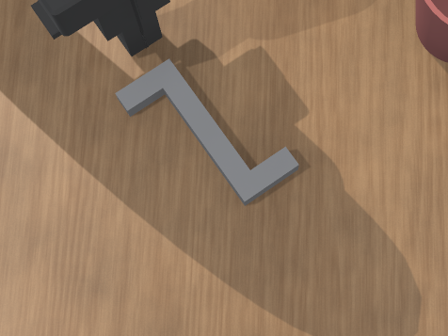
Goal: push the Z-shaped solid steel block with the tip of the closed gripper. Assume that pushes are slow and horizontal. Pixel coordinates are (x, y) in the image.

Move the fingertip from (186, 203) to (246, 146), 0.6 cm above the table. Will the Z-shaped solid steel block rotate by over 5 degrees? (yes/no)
yes
